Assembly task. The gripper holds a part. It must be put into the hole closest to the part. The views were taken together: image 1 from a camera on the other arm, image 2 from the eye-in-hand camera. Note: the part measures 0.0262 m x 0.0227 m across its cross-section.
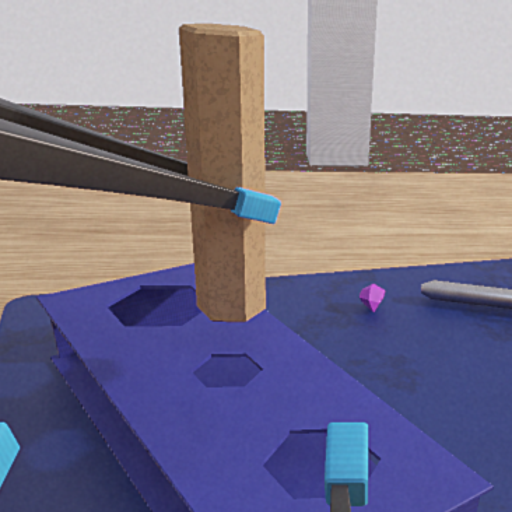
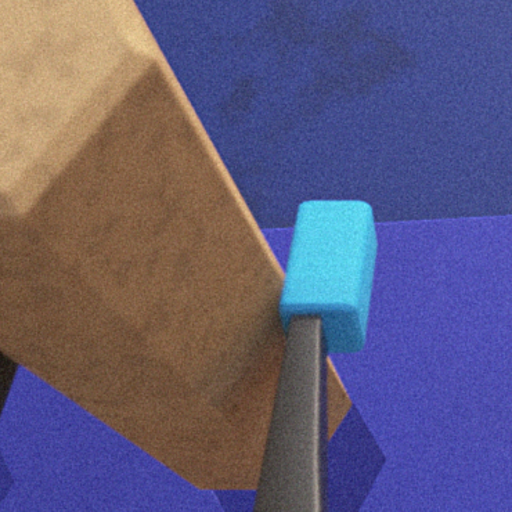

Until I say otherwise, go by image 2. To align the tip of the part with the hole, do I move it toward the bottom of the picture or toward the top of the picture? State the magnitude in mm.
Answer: Down, 3.5 mm
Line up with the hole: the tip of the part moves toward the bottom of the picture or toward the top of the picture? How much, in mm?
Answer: Down, 3.5 mm
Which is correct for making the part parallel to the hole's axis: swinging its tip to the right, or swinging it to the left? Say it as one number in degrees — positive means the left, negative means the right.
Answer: 0
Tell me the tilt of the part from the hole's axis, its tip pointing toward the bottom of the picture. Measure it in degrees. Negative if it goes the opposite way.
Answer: 1
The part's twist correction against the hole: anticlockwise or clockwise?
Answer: The twist correction is anticlockwise.
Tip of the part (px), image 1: (231, 309)
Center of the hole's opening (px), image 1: (227, 369)
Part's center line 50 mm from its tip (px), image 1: (226, 181)
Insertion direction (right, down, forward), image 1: [-0.06, 0.84, 0.53]
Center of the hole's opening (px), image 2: (294, 465)
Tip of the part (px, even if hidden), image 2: (259, 406)
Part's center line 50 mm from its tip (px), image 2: (157, 288)
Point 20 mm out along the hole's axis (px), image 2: (267, 441)
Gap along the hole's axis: 26.4 mm
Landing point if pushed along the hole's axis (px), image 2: (294, 442)
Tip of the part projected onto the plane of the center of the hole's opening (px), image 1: (235, 367)
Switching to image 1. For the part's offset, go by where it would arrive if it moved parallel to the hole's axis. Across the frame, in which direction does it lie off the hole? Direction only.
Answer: right
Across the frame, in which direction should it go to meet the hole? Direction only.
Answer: left
